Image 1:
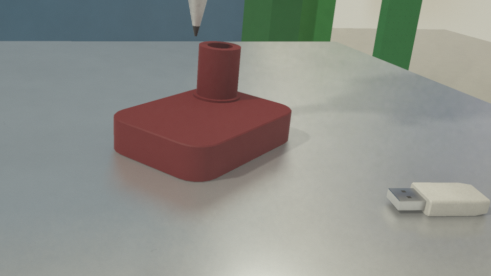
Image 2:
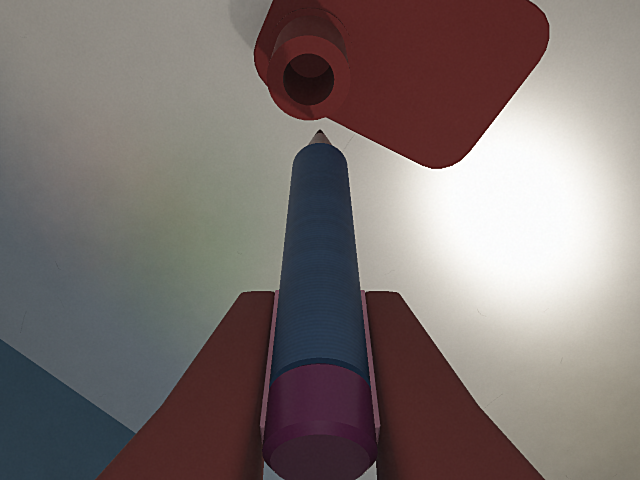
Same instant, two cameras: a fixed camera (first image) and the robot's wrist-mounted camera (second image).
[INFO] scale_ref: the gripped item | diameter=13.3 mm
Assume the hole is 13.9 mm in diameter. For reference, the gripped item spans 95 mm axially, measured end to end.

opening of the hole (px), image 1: (220, 45)
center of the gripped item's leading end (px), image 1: (195, 36)
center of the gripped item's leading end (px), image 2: (319, 131)
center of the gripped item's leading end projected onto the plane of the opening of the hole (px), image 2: (319, 125)
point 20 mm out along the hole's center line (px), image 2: (306, 106)
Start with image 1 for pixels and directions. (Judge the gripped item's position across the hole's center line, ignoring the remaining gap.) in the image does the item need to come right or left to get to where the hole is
right
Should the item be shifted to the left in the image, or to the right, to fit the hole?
It should be shifted to the right.
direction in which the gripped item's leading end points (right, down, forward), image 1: [-0.08, 0.93, 0.36]
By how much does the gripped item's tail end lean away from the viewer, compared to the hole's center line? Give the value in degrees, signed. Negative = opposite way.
0
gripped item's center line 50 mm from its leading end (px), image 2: (319, 234)
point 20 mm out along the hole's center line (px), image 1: (222, 7)
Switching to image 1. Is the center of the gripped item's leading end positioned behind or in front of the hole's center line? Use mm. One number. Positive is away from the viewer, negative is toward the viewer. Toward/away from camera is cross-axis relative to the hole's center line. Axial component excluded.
-1
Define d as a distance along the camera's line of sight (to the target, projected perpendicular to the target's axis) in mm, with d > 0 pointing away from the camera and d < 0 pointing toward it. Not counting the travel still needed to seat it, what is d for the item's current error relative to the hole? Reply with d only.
-1
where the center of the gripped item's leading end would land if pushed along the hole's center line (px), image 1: (195, 44)
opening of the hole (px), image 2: (308, 80)
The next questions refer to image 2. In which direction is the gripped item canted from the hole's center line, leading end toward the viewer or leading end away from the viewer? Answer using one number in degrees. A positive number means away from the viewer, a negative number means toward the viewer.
0
